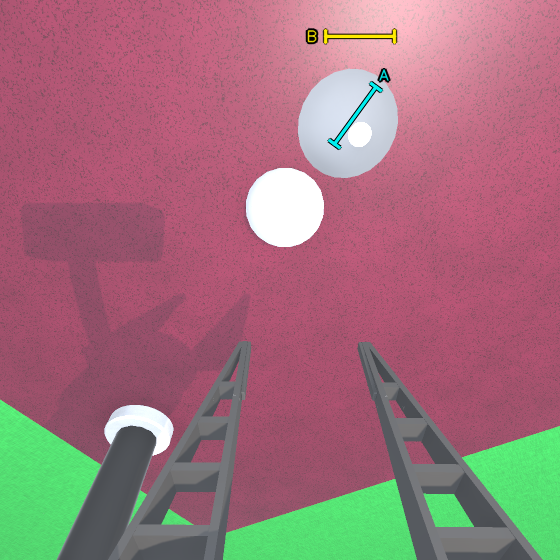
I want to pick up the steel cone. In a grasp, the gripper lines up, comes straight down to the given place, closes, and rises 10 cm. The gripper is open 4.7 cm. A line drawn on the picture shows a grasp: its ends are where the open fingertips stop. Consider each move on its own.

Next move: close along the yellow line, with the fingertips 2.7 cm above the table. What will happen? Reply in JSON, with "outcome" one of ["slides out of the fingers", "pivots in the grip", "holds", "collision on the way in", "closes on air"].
{"outcome": "closes on air"}

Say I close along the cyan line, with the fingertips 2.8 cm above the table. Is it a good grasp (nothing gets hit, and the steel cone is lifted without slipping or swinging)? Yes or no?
No

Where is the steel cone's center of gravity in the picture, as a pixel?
(350, 129)
